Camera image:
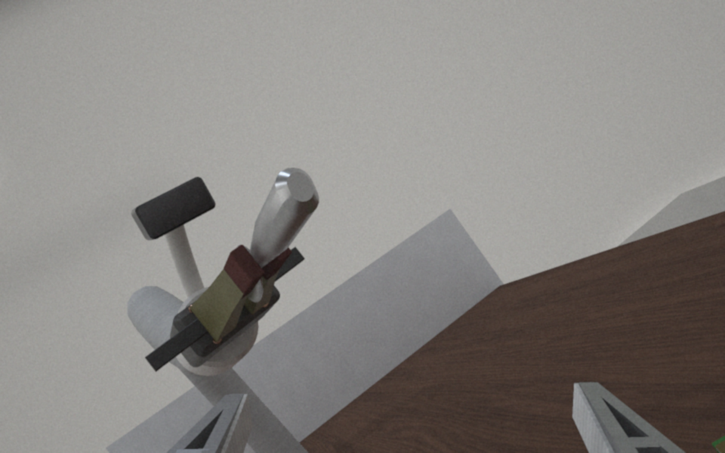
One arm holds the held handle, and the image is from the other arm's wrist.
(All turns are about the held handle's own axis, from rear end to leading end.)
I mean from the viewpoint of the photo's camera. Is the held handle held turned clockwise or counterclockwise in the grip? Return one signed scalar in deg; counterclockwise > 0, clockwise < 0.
-15

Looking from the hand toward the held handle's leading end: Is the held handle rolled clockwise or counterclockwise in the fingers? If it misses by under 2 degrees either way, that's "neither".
Counterclockwise

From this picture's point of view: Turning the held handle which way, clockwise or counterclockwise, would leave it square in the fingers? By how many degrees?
Counterclockwise, 15 degrees

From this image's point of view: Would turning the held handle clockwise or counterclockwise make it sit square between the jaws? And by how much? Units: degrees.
Counterclockwise, 15 degrees
